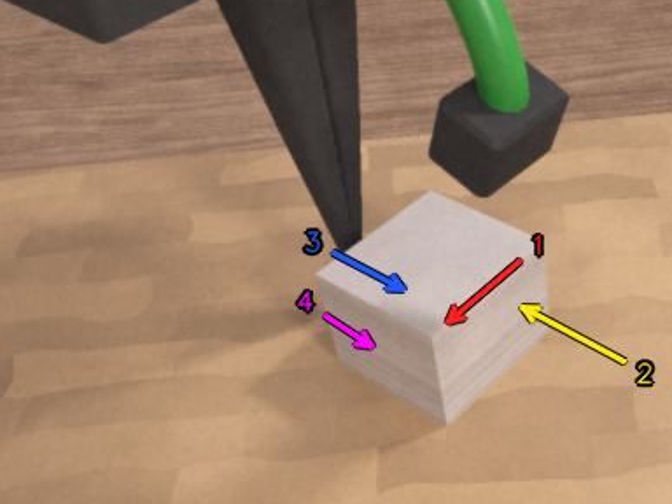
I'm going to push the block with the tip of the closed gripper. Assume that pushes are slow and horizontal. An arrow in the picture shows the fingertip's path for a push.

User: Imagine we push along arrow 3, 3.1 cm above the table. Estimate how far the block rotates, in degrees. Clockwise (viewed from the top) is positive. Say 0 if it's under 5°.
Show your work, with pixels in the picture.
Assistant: The push goes from (333, 253) to (402, 288).
In the picture, it goes mostly right.
The center of mass is at (438, 303). Projected to the push's height, it's at (435, 286).
The push's line passes below the center of mass.
Pushing right, below the center of mass, turns it counterclockwise.
Answer: -6
